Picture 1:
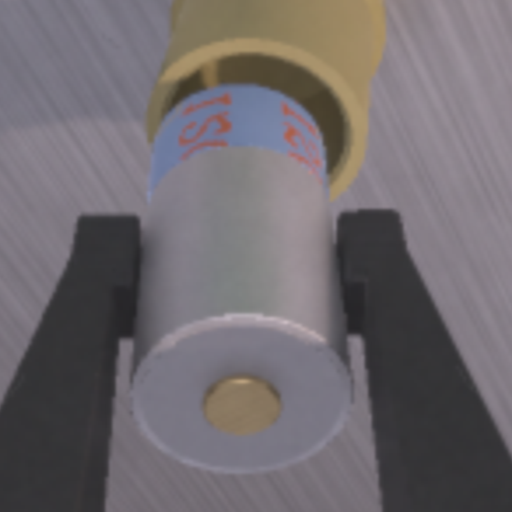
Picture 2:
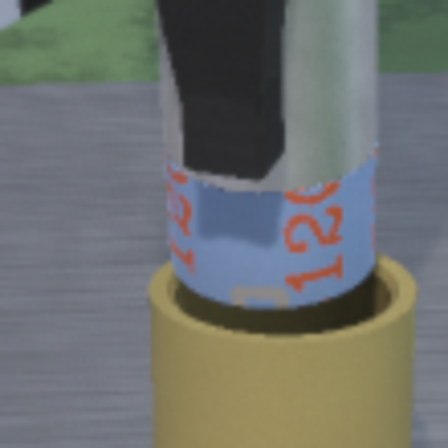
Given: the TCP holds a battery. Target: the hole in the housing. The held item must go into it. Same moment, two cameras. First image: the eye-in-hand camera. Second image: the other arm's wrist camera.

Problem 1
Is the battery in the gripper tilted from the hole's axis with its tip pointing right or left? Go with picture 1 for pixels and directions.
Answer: Left

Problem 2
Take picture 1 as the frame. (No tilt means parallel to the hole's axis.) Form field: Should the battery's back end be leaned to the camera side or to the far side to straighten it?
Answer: The back end should be leaned 2.6° to the far side.

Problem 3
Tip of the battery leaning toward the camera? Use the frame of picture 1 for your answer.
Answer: No

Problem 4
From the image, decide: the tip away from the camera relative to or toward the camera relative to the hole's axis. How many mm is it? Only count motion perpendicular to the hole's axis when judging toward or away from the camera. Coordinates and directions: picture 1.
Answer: Away, 2 mm

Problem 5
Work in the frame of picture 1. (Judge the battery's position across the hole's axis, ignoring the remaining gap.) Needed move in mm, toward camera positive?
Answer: 2 mm

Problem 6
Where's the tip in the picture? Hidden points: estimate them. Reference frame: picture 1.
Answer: [238, 156]

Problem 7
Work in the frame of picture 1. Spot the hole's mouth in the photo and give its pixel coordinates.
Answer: [255, 135]

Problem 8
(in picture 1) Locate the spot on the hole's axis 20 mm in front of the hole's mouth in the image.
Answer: [238, 216]

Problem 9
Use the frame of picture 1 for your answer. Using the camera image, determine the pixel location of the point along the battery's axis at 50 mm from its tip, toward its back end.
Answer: [241, 400]

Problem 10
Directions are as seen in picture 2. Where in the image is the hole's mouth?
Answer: [282, 287]

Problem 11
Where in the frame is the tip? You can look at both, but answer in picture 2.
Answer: [273, 257]

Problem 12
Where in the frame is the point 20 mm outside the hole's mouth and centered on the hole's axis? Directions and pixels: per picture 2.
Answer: [283, 135]

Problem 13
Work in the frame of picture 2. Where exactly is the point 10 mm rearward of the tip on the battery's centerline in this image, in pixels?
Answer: [271, 186]

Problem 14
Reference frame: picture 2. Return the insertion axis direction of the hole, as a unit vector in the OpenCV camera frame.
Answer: [-0.01, 0.86, 0.51]

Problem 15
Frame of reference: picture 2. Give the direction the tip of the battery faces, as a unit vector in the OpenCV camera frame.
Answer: [0.02, 0.78, 0.63]

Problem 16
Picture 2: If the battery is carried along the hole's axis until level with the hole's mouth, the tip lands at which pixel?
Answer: [273, 278]

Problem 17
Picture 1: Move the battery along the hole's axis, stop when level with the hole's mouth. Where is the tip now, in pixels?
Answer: [240, 145]

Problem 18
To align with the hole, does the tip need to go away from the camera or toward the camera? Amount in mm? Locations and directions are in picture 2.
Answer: Toward, 3 mm

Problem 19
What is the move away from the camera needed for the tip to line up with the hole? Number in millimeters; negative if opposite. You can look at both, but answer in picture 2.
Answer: -3

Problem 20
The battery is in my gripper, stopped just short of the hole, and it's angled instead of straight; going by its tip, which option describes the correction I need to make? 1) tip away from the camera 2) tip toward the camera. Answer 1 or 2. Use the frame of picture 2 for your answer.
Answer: 2

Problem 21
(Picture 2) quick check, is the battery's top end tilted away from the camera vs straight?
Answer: no
